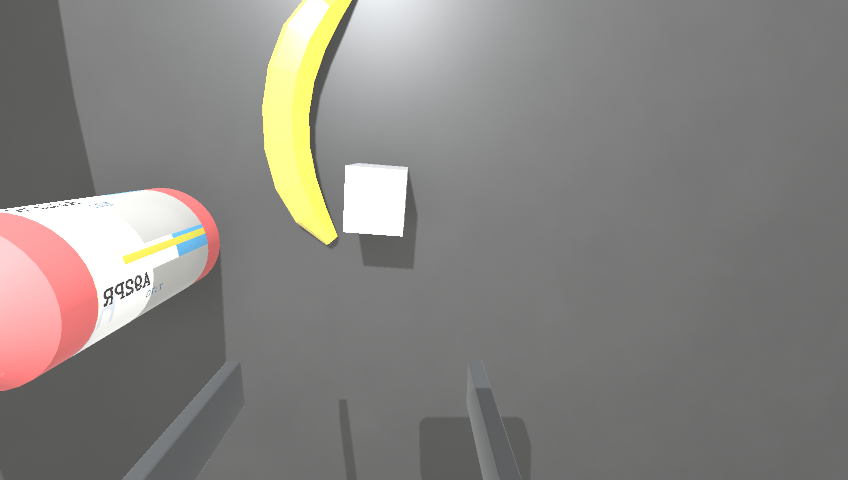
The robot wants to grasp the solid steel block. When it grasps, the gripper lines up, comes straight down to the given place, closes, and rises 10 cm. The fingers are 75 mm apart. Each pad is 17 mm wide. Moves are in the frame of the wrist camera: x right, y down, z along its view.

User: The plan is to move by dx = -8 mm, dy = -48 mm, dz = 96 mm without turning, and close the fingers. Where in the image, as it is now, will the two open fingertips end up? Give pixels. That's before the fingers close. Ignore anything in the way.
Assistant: (306, 240) and (434, 240)

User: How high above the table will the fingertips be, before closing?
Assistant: 30 mm

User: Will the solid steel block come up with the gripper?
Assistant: No.
